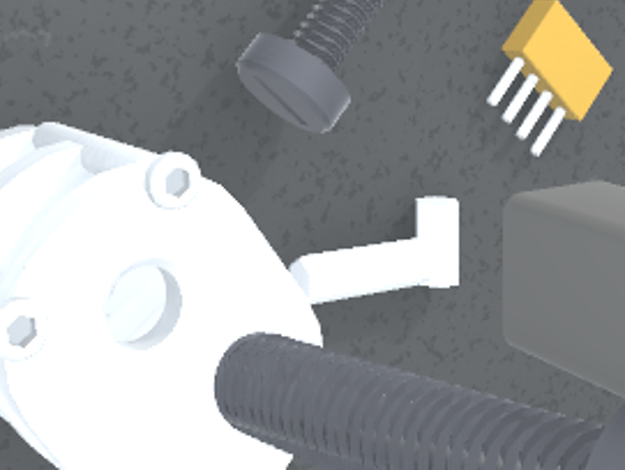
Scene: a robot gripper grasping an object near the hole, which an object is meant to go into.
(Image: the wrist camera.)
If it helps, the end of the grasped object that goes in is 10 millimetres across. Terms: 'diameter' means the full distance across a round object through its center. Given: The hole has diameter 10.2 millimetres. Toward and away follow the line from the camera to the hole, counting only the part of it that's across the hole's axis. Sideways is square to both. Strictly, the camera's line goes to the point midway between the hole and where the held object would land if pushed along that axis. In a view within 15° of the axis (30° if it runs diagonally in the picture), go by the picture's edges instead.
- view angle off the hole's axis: 30 deg
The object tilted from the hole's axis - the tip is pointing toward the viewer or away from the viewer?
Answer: away
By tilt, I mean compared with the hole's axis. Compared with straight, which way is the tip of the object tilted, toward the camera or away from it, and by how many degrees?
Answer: Away from the camera, 6°
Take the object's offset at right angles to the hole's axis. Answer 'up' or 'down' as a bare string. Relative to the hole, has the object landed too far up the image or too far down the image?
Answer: down
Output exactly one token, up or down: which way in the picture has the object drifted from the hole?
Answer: down
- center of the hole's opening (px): (148, 310)
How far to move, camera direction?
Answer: 1.4 mm away from the camera.
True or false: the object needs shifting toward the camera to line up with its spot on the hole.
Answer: False
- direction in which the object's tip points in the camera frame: [-0.51, 0.16, 0.85]
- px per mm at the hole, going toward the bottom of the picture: 8.8
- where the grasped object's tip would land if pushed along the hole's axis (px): (136, 313)
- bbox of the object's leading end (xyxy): [212, 331, 296, 431]
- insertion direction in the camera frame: [-0.55, 0.03, 0.83]
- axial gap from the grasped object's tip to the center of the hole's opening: 28.3 mm
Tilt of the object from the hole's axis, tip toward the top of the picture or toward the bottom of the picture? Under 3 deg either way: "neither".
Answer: down
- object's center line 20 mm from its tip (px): (360, 418)
